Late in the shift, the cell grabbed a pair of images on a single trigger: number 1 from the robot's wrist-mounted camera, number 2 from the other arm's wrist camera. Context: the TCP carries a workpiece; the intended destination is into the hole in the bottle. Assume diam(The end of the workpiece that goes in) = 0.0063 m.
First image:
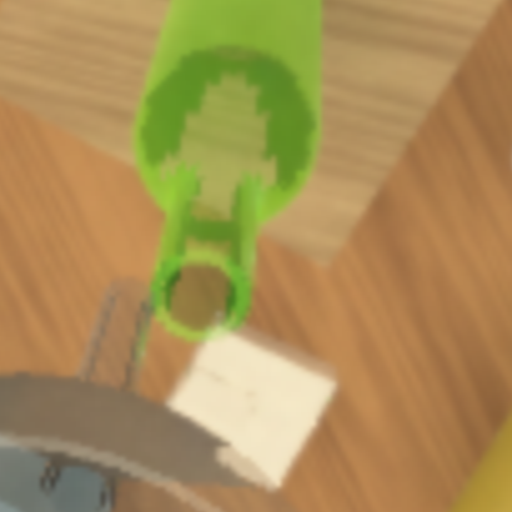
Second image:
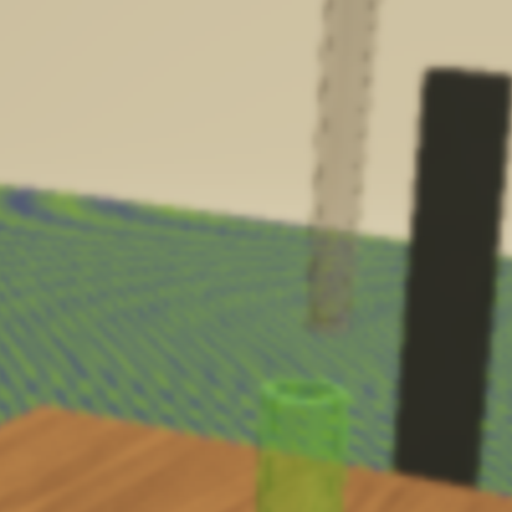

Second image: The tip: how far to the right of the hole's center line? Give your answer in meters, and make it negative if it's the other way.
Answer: 0.0021
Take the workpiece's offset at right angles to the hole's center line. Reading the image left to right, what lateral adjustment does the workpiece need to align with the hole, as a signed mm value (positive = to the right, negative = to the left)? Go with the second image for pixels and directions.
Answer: -2.1 mm
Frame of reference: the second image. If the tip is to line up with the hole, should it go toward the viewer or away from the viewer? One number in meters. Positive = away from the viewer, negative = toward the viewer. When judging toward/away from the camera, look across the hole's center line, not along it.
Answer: 0.0068
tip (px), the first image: [128, 300]
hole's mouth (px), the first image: [199, 297]
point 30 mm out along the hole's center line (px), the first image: [181, 412]
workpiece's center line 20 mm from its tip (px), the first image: [108, 377]
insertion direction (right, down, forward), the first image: [0.25, -0.37, 0.90]
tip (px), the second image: [327, 328]
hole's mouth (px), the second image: [305, 389]
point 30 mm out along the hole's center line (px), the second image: [321, 133]
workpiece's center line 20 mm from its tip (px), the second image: [340, 151]
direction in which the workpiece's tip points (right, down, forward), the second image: [-0.09, 0.93, 0.36]
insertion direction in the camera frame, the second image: [-0.09, 0.93, 0.36]
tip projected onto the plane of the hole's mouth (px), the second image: [322, 407]
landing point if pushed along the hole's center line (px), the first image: [136, 269]
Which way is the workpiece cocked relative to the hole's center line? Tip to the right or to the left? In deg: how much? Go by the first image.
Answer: 0 degrees
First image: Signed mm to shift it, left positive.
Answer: -6.9 mm
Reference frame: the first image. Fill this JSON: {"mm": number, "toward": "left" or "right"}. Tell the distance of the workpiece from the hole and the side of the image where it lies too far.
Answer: {"mm": 6.9, "toward": "left"}
